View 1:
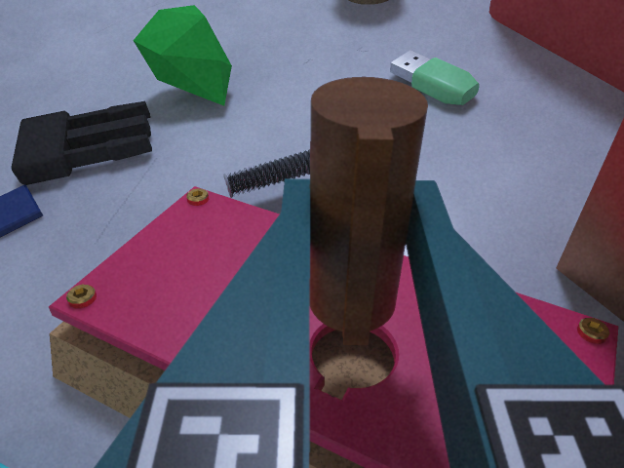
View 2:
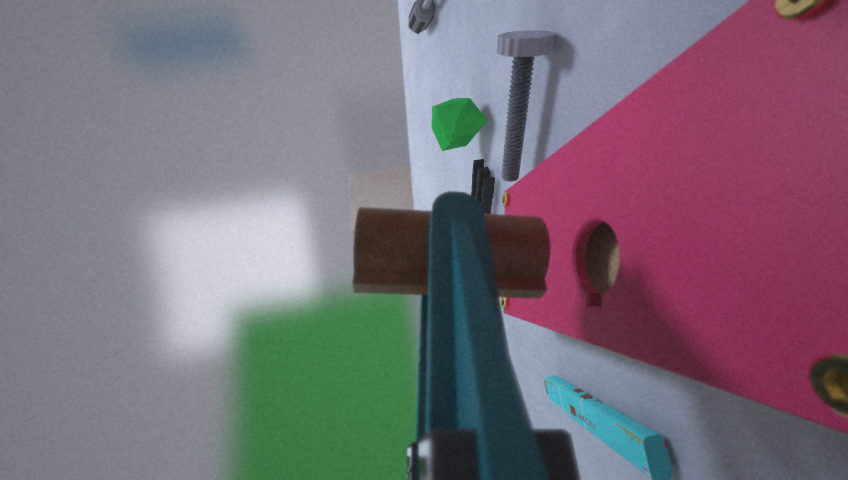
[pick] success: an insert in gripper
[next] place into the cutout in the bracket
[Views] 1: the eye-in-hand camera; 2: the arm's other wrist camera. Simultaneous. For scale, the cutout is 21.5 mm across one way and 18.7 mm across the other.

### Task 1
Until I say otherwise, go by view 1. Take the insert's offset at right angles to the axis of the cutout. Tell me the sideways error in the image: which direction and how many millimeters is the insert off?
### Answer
Left, 1.3 mm

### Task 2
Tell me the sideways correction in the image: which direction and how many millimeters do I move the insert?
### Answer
Right, 1.3 mm

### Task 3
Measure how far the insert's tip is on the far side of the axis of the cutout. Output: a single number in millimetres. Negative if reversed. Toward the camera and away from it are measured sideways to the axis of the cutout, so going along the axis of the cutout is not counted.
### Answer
1.5

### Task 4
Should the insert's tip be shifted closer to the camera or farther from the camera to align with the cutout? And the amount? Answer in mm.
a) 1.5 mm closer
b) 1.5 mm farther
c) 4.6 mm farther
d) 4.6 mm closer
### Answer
a

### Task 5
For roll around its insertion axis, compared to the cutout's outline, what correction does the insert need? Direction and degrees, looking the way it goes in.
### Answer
Clockwise 27°
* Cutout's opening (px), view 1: (353, 350)
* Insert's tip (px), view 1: (352, 299)
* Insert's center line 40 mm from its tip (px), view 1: (367, 124)
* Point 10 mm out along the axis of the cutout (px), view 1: (356, 319)
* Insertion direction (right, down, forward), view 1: [-0.02, 0.78, 0.63]
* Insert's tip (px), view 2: (534, 251)
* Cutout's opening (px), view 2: (592, 257)
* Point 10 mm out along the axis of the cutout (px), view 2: (554, 255)
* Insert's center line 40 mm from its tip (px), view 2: (375, 244)
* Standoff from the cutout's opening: 14.5 mm
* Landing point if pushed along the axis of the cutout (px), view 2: (588, 254)
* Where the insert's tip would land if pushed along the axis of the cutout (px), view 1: (348, 344)
